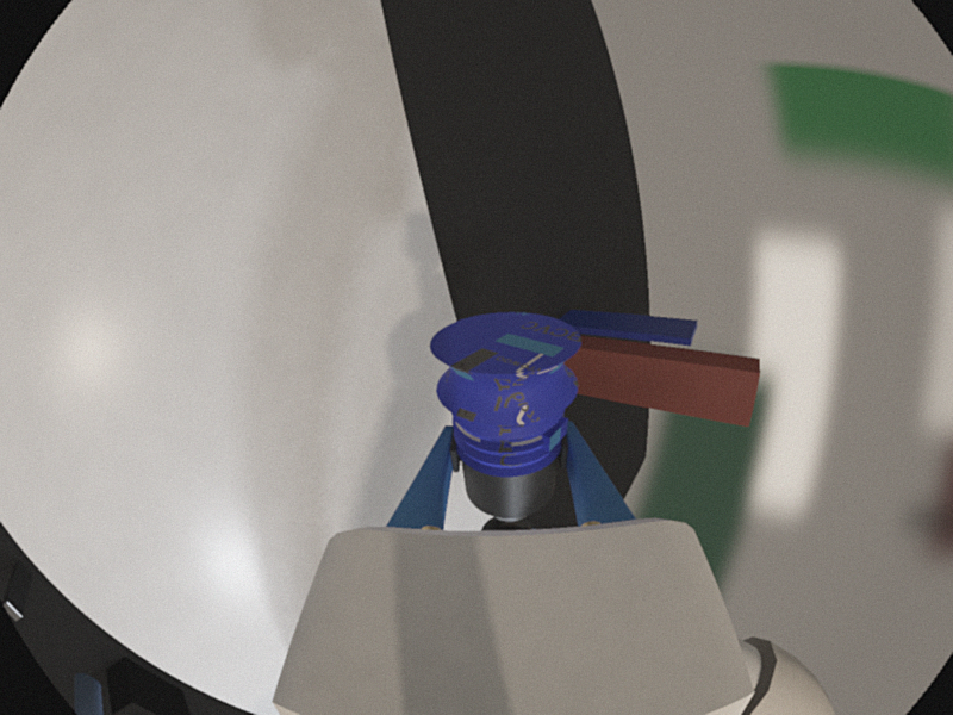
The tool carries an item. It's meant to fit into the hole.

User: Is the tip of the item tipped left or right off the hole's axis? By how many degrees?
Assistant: Right, 4 deg
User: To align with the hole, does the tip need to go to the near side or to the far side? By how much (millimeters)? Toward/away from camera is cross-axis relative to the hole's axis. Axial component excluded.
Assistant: 0 mm
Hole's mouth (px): (507, 534)
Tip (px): (510, 503)
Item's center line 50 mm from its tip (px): (507, 408)
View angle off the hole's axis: 34 deg
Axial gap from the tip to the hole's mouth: 24 mm
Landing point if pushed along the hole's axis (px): (507, 534)
